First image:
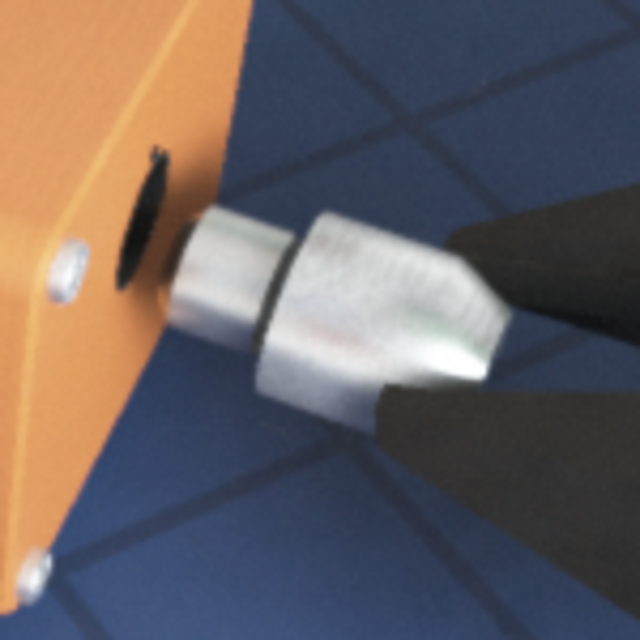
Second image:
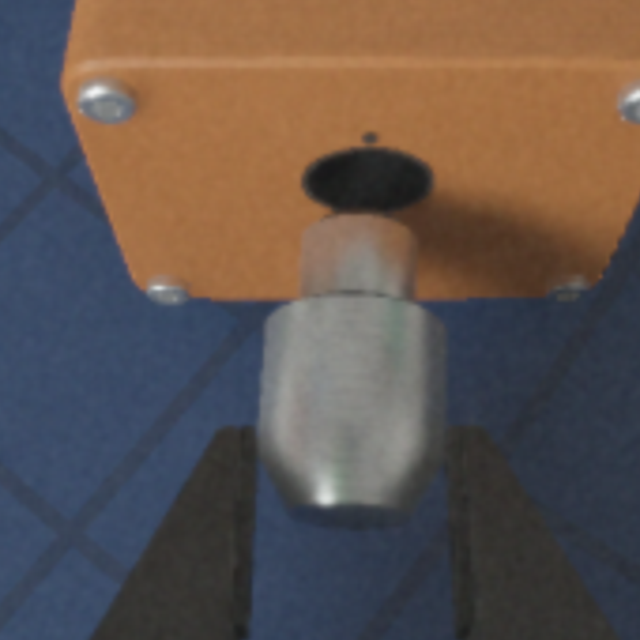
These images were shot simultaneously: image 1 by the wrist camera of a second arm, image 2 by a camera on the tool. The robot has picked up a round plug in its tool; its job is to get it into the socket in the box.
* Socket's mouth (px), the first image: [142, 221]
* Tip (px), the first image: [175, 259]
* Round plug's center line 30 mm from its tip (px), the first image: [433, 352]
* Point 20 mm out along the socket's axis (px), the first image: [314, 277]
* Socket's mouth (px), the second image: [368, 182]
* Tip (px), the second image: [359, 227]
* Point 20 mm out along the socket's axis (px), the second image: [370, 333]
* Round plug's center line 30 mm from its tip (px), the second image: [350, 463]
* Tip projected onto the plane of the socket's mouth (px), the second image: [359, 194]
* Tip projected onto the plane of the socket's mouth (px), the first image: [136, 247]

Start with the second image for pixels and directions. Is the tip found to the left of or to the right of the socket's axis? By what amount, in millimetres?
Left, 1.1 mm

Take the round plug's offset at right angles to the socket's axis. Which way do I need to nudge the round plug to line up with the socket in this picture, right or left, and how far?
Right, 1.1 mm

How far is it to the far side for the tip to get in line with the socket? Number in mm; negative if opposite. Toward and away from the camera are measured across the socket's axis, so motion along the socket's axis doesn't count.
-3.1

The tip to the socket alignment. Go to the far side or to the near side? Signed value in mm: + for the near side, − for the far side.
+3.1

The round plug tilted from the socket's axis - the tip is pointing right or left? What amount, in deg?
Right, 2°

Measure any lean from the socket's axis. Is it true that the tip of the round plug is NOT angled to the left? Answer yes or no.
yes

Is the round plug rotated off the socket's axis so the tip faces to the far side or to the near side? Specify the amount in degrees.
0°

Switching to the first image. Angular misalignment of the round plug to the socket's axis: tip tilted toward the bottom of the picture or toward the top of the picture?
Up

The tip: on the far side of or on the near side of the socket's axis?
Far side

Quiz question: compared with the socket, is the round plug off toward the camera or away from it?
Away from it
